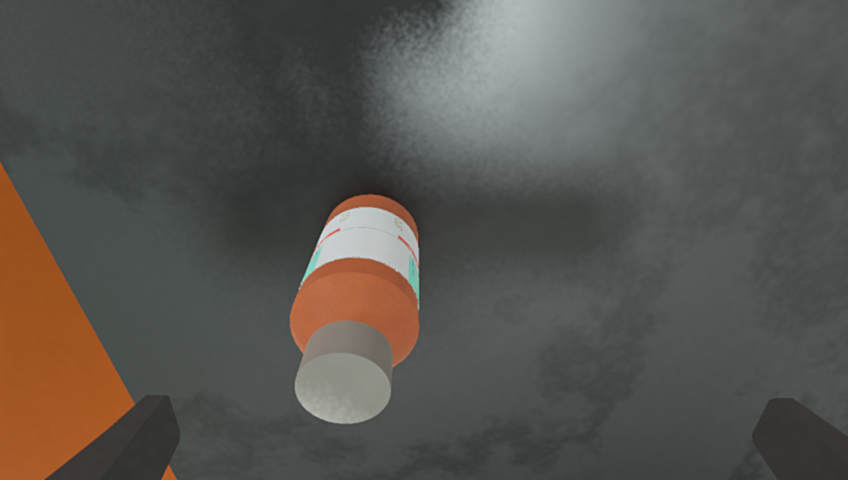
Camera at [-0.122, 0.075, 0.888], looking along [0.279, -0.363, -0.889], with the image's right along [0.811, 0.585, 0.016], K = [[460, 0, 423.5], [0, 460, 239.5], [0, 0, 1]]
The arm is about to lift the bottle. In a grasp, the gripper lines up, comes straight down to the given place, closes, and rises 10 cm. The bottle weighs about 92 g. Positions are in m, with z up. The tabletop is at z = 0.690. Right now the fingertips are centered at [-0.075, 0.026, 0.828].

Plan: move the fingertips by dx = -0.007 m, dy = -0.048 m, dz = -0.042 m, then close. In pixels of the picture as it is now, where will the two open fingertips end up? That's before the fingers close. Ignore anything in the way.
[157, 386] and [519, 388]

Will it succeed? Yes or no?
Yes
